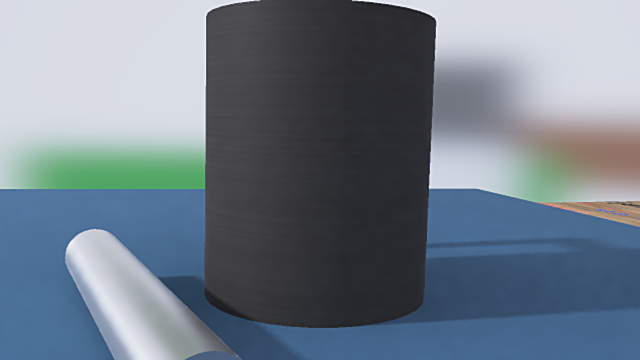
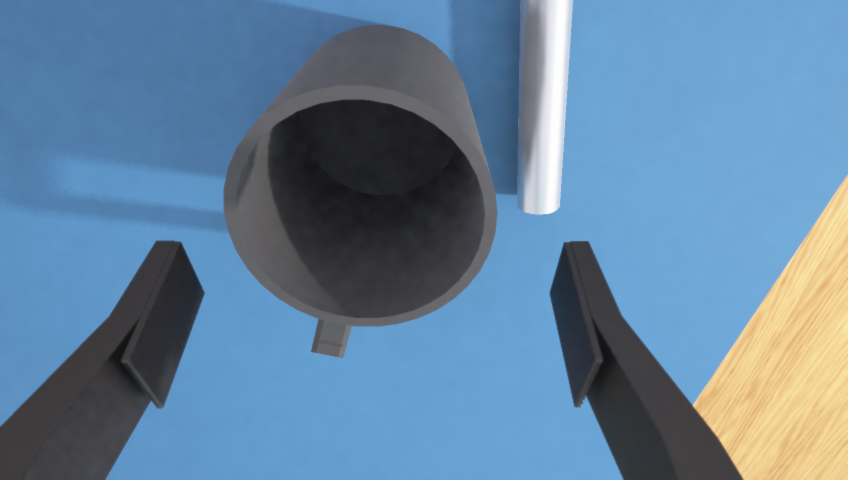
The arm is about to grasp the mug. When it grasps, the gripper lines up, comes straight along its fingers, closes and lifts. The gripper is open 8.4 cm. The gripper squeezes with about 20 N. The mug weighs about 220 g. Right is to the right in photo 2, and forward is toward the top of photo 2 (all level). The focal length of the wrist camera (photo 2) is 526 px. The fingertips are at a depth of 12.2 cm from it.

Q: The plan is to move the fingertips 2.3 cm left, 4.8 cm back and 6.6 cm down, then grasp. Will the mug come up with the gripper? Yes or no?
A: Yes

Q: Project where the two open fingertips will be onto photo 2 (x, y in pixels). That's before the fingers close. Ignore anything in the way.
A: (226, 276) and (443, 276)

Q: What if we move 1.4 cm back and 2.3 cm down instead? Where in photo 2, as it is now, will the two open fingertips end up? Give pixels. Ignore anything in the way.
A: (235, 263) and (531, 263)

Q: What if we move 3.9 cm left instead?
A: (23, 268) and (386, 268)
